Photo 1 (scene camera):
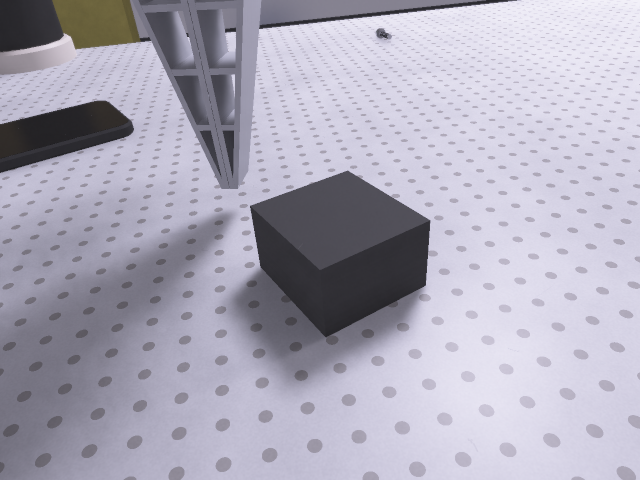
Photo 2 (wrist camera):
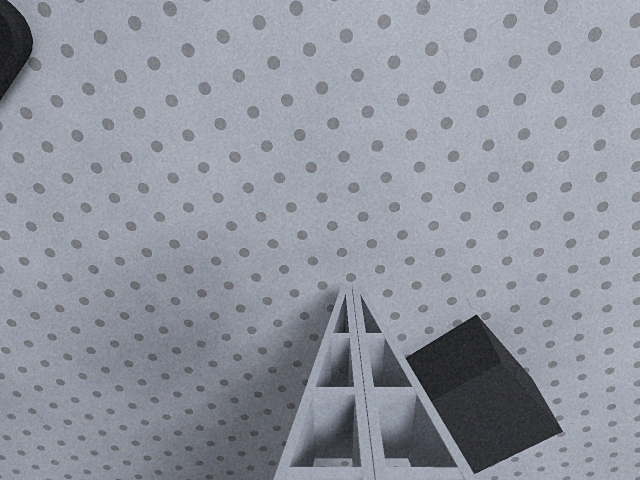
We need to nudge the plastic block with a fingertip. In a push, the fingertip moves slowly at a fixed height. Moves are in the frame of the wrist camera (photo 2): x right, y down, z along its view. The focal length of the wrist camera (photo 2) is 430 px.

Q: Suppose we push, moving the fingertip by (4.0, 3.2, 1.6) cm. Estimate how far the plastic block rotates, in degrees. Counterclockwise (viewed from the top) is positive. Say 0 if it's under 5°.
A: 0

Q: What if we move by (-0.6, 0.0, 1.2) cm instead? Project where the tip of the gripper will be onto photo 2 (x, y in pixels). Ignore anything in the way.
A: (333, 301)

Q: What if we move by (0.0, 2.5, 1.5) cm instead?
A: (348, 361)

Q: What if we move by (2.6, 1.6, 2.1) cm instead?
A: (409, 335)
